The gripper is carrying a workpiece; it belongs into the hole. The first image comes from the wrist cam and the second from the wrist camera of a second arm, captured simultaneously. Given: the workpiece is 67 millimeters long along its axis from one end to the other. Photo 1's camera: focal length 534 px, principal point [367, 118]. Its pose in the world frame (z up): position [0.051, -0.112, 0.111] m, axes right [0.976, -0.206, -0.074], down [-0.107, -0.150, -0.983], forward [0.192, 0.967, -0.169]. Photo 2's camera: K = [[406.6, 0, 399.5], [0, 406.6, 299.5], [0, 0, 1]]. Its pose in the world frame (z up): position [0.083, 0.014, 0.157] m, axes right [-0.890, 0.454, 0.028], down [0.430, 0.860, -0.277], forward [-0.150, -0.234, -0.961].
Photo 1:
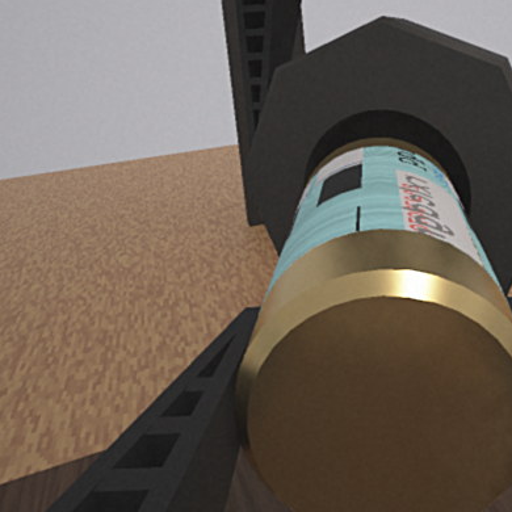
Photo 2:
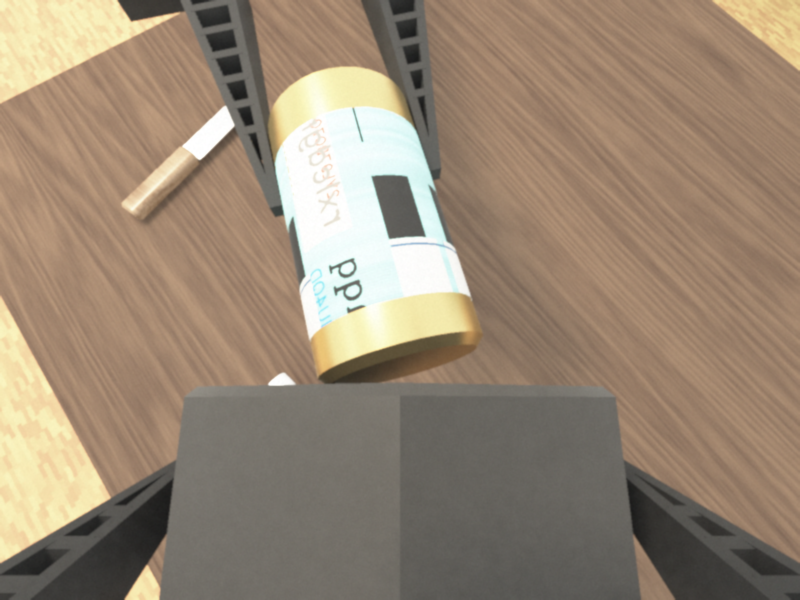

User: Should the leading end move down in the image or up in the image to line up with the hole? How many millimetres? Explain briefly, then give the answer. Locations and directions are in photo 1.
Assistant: Leading end at [378, 210], hole at [384, 194]
Gap along the axis ≈ 5.1 mm
Pushed straight in, it lands at [383, 203]
Its miss has a component of 9.1 px down in the image
Scale that way ≈ 3.93 px/mm
Offset = 9.1 / 3.93 = 2.3 mm
So: Up, 2.3 mm

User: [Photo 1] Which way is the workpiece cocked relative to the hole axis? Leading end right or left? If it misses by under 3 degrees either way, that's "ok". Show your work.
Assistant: Leading end at [378, 210]
50 mm back along its center line: [384, 337]
If it were straight, that would be at [297, 316]
The difference has a component of 84.6 px right
At about 6.6 px/mm, that's 84.6 / 6.6 = 12.8 mm
Its rear end leans asin(12.8 / 50) = 15° that way, so its leading end points left
So: Left

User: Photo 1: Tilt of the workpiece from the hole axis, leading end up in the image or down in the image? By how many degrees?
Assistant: Up, 3 degrees
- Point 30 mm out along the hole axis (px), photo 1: [347, 239]
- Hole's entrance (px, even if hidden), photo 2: [403, 392]
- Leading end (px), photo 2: [404, 368]
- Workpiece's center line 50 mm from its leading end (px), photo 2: [352, 174]
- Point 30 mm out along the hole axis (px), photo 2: [403, 255]
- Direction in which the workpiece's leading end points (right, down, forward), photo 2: [0.25, 0.92, -0.29]
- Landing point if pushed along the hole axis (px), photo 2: [404, 392]
